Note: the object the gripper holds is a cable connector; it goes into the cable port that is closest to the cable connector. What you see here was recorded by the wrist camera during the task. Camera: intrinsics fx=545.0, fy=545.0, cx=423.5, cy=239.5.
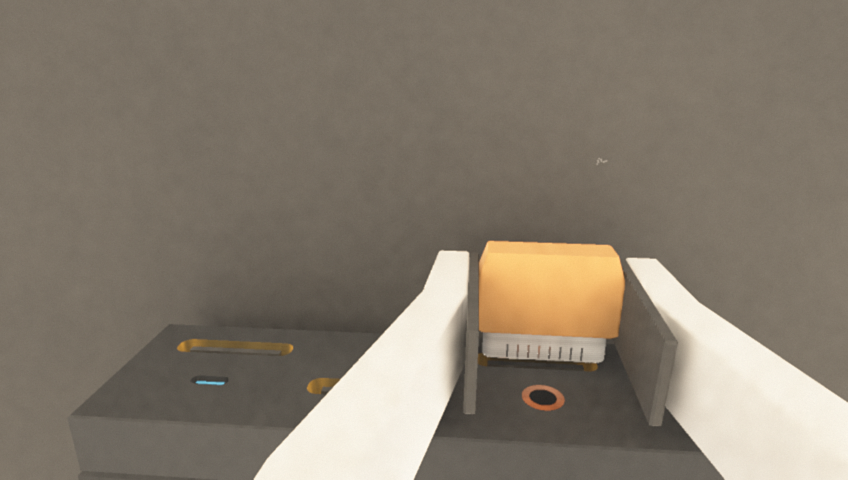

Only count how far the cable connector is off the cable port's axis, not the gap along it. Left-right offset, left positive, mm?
-1.5 mm
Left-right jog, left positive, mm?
1.5 mm
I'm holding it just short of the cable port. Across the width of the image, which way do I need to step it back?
To the left.
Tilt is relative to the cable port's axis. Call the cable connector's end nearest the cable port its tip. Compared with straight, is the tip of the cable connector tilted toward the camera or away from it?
The tip is tilted 1.5° toward the camera.
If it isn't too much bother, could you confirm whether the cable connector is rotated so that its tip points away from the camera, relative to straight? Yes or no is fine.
No
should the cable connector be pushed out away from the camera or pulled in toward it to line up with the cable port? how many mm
pulled in toward the camera, 0.8 mm
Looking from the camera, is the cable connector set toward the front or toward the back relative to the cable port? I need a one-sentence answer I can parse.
It is set toward the back.
